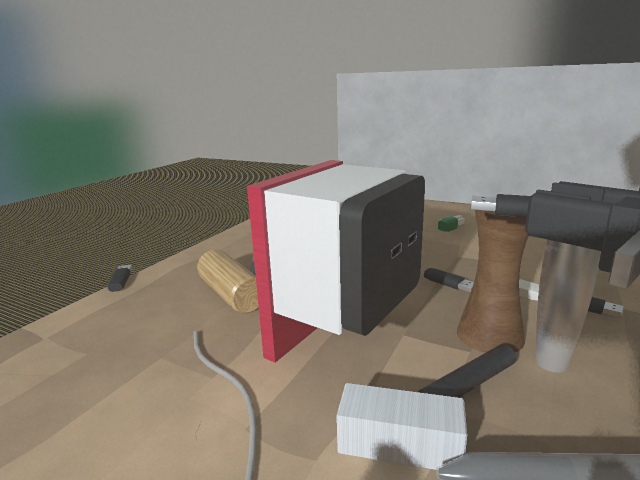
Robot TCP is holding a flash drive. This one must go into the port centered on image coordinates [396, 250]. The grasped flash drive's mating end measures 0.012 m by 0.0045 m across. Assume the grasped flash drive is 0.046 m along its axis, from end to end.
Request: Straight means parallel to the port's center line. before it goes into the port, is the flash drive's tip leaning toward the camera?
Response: yes
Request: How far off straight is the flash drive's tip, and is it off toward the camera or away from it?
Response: 13°, toward the camera
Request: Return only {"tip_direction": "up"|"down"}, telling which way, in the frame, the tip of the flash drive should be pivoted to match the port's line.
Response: {"tip_direction": "up"}
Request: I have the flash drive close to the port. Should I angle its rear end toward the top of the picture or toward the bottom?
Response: Bottom
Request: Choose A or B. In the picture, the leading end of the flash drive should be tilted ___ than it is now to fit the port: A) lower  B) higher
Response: B
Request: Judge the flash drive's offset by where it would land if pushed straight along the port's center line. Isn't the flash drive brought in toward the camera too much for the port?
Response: Yes
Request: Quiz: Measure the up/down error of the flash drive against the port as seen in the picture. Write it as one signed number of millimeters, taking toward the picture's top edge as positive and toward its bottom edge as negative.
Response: +33.3 mm
